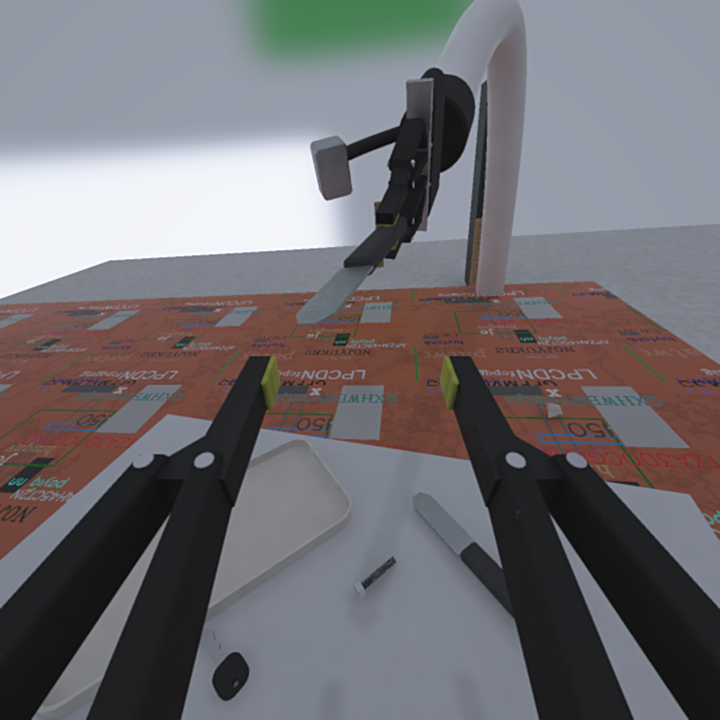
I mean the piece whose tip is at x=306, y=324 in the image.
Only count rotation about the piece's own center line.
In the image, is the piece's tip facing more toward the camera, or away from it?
toward
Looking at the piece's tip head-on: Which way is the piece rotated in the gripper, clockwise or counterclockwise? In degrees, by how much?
12° counterclockwise
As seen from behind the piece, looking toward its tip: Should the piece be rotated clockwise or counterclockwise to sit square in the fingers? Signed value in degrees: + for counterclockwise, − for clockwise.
12
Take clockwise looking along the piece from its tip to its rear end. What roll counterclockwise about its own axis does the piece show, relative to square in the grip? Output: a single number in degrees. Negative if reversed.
12
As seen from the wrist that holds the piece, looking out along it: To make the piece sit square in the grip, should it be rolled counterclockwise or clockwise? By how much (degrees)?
12° counterclockwise
